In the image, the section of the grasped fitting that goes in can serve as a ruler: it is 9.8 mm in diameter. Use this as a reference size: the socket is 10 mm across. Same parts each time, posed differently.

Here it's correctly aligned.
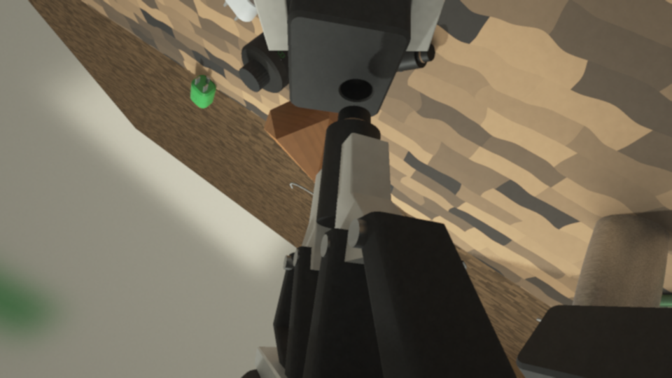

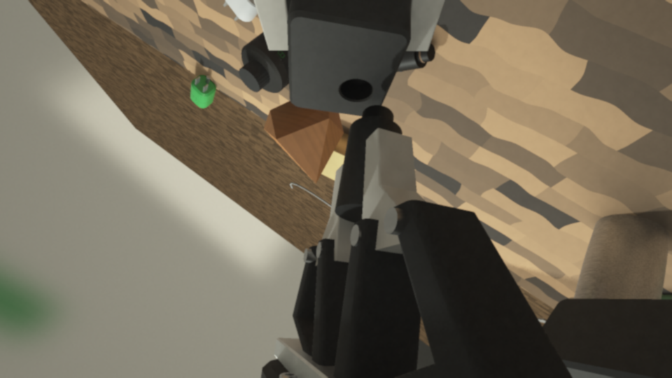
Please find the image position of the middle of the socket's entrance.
x=356, y=91

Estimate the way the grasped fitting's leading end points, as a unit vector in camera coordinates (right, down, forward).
[0.16, -0.90, 0.40]

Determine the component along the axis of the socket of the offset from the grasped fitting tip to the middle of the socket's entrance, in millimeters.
6 mm
